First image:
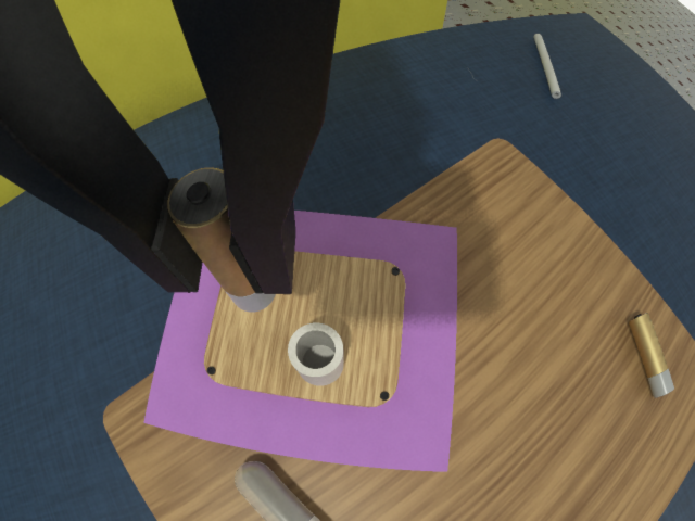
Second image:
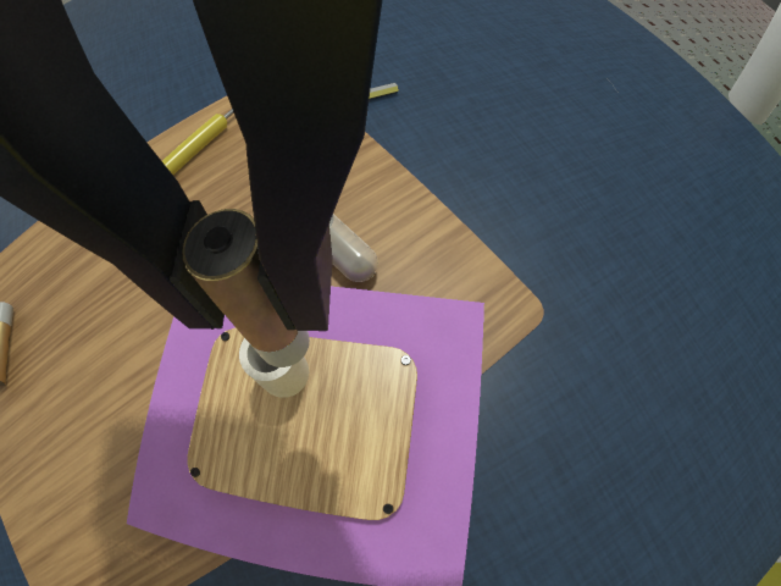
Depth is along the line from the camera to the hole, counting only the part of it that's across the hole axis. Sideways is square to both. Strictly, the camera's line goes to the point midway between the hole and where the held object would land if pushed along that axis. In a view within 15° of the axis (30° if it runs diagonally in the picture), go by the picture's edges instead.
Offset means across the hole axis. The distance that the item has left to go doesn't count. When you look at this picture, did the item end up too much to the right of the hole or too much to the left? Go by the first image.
left

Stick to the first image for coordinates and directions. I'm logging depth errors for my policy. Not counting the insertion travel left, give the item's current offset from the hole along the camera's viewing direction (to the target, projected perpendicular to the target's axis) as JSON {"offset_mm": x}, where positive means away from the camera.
{"offset_mm": 16.0}
